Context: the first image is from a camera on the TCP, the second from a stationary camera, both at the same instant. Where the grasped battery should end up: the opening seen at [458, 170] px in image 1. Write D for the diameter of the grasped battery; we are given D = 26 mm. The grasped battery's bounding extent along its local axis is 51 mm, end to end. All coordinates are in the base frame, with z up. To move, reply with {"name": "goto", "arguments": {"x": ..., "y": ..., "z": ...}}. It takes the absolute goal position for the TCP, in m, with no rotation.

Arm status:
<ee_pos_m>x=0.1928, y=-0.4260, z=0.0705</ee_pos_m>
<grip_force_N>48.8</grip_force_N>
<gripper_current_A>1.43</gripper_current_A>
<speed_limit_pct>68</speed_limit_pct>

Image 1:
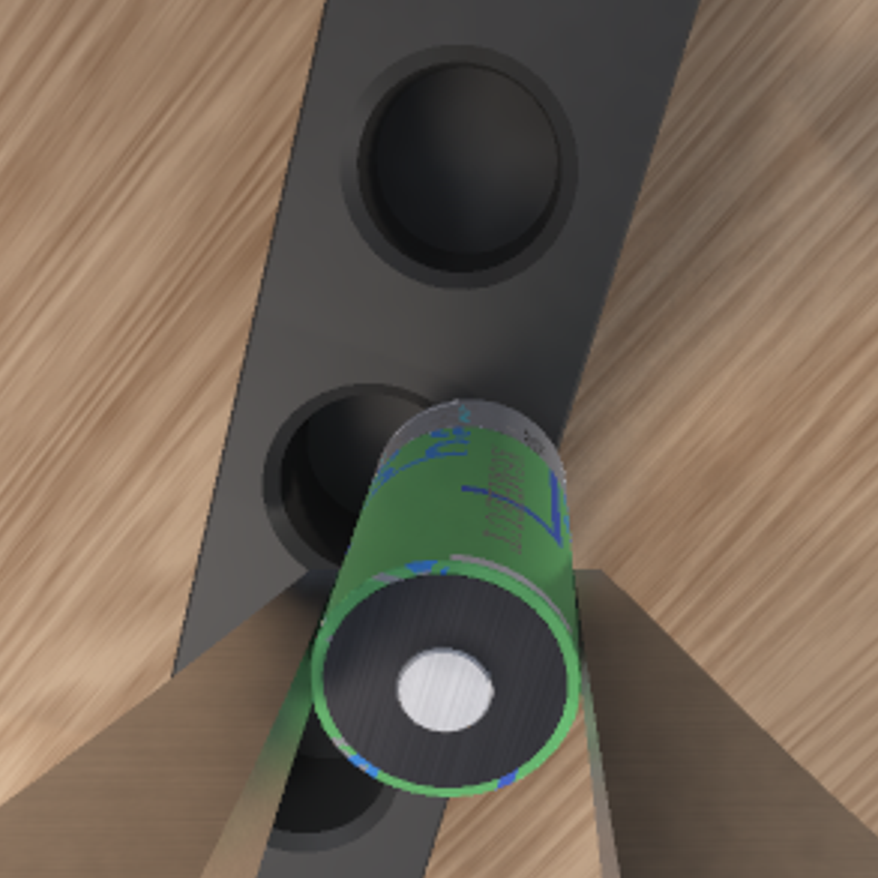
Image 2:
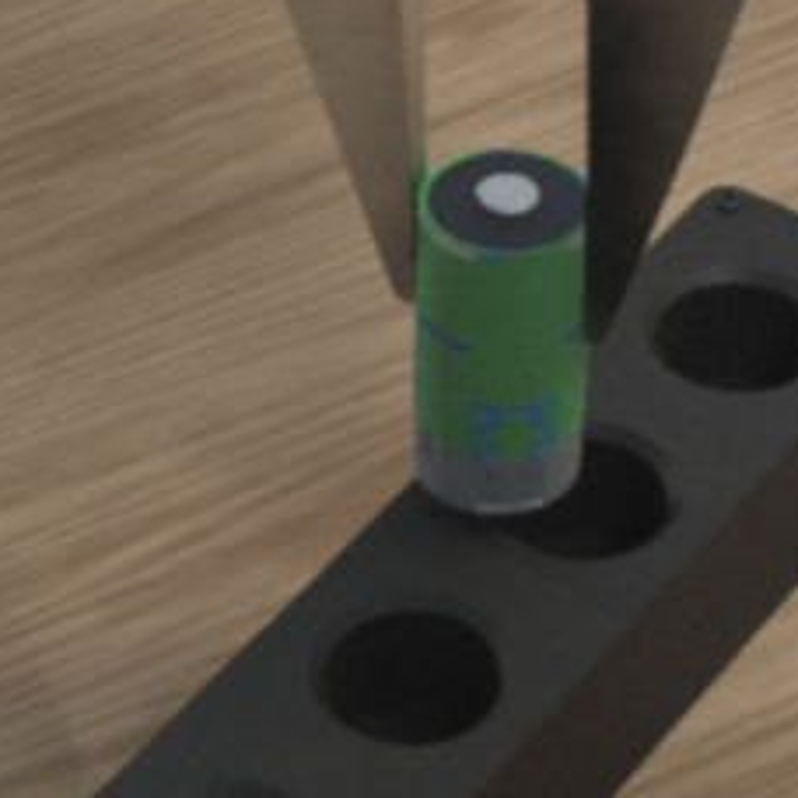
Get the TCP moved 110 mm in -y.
{"name": "goto", "arguments": {"x": 0.1928, "y": -0.5360, "z": 0.0705}}
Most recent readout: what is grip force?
48.8 N
